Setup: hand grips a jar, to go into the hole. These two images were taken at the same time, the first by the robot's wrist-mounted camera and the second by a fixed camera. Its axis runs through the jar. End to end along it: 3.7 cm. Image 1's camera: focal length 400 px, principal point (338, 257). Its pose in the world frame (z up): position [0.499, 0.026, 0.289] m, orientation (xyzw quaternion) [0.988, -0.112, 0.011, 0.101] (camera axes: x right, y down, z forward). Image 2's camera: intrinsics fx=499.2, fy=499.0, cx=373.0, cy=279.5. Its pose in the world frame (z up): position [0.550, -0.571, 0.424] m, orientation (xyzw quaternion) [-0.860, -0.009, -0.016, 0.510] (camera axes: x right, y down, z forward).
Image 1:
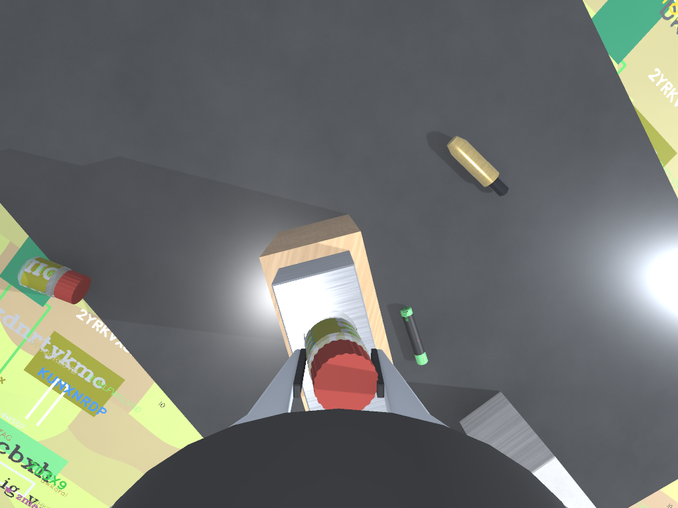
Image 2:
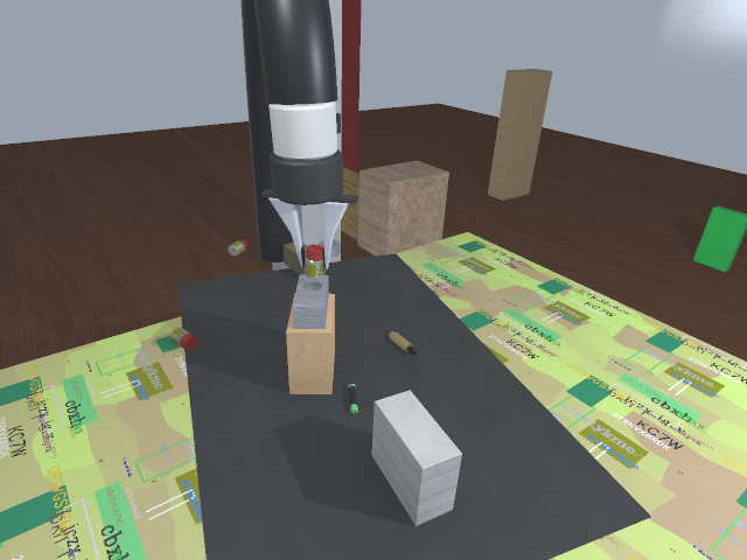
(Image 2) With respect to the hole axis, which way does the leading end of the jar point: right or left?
Left
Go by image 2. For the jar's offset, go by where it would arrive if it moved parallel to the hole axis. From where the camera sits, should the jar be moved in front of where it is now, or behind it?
in front
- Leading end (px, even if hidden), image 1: (331, 341)
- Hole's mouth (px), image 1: (330, 335)
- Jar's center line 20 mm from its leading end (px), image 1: (338, 361)
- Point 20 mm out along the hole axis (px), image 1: (331, 355)
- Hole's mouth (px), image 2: (312, 285)
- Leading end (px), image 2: (312, 275)
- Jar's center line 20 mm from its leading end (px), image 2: (314, 261)
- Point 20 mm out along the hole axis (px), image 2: (312, 271)
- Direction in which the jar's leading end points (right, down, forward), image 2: [-0.14, 0.87, 0.47]
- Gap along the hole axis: 12.4 mm
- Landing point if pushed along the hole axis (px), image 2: (313, 284)
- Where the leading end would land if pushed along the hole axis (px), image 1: (330, 329)
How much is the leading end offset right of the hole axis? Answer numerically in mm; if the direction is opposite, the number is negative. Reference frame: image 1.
0.2
